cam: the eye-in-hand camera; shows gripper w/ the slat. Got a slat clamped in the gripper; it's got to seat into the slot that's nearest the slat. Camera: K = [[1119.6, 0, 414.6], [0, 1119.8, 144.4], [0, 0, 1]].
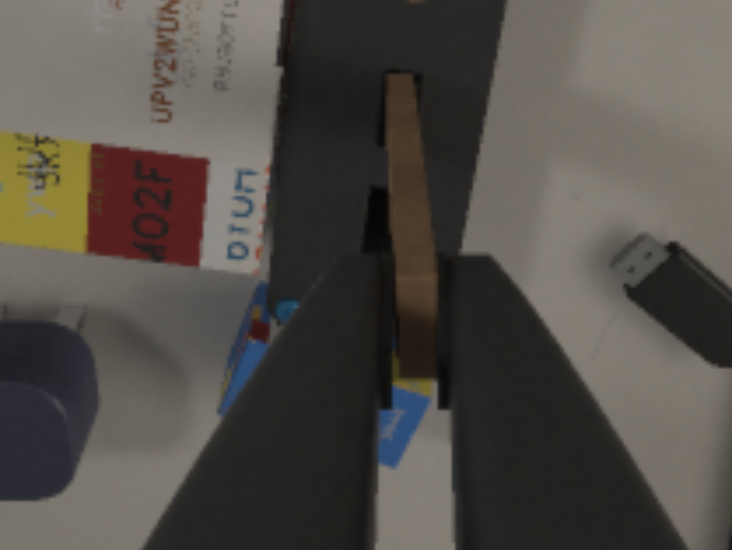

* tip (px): (400, 110)
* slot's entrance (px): (397, 111)
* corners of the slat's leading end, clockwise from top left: (386, 73), (412, 73), (413, 145), (387, 146)
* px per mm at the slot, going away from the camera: 4.2
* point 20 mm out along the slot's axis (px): (398, 151)
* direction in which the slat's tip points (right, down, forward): [-0.04, -0.36, 0.93]
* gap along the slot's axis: 2.2 mm
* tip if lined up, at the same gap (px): (398, 115)
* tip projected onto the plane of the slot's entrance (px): (400, 106)
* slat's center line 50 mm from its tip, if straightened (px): (402, 224)

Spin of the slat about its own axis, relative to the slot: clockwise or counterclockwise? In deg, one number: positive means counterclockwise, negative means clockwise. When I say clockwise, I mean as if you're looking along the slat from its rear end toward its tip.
8

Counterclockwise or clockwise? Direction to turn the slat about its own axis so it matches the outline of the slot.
clockwise

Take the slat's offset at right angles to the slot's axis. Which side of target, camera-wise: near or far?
Near.

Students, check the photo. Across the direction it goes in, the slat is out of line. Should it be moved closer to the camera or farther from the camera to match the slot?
Farther

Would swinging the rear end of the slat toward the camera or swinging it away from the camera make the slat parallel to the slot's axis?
away

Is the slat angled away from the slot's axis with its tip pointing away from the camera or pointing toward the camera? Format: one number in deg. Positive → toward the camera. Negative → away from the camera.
-5

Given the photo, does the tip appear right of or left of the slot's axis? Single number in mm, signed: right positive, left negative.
0.5
